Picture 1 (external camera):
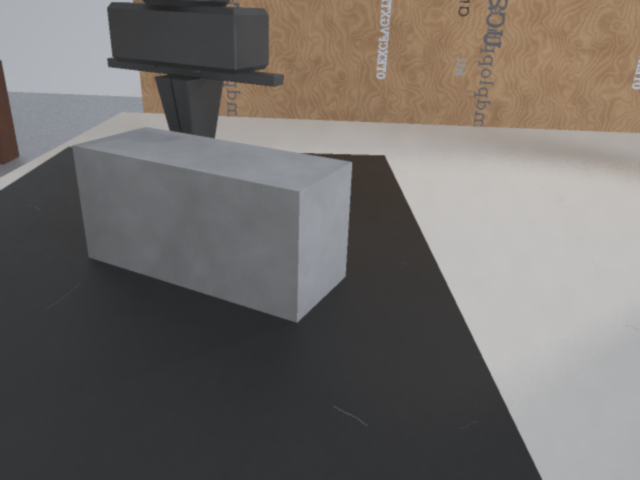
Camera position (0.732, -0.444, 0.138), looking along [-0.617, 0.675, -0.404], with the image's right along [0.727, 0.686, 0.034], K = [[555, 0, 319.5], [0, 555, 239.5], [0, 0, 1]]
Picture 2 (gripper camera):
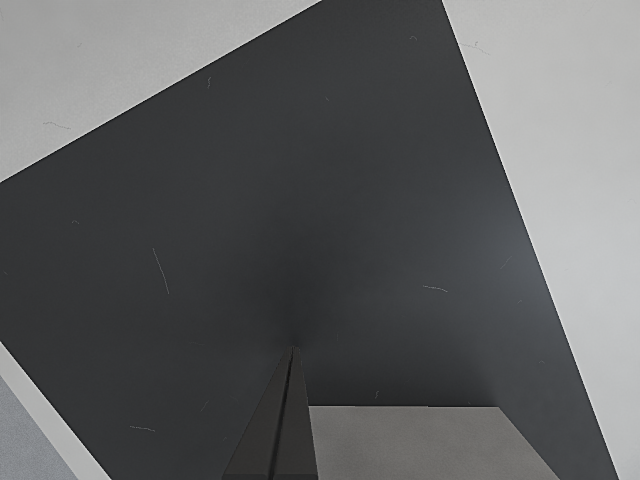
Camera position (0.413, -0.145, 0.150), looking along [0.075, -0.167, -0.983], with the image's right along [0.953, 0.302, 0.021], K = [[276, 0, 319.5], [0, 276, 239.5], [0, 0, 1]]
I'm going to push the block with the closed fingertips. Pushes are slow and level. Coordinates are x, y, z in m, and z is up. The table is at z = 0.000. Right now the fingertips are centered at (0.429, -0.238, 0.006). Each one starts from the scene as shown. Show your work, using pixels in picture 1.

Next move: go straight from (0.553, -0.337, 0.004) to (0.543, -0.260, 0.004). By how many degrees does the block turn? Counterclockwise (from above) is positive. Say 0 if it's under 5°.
Center of mass: (212, 212)
Path: (175, 330) to (288, 268)
Looking along the push, its line passes 0.037 m right of the center of mass.
Pushing on the right turns it counterclockwise.
Answer: 36

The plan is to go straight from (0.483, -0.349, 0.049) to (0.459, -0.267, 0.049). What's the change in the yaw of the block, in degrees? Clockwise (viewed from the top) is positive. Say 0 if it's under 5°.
Center of mass: (212, 212)
Path: (58, 197) to (181, 156)
Looking along the push, its line passes 0.043 m left of the center of mass.
Pushing on the left turns it clockwise.
Answer: 40

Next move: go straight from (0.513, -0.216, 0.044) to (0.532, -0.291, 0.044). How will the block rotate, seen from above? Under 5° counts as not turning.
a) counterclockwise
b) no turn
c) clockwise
Center of mass: (212, 212)
Path: (308, 168) to (227, 206)
Looking along the push, its line passes 0.021 m left of the center of mass.
Pushing on the left turns it clockwise.
Answer: c

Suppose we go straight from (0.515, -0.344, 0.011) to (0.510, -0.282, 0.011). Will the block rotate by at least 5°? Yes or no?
Center of mass: (212, 212)
Path: (112, 291) to (217, 249)
Looking along the push, its line passes 0.002 m right of the center of mass.
That leaves almost no lever to turn it.
Answer: No

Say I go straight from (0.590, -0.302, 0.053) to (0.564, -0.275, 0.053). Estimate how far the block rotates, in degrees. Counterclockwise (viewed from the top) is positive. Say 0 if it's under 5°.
Center of mass: (212, 212)
Path: (294, 230) to (298, 197)
Looking along the push, its line passes 0.046 m right of the center of mass.
Pushing on the right turns it counterclockwise.
Answer: 16
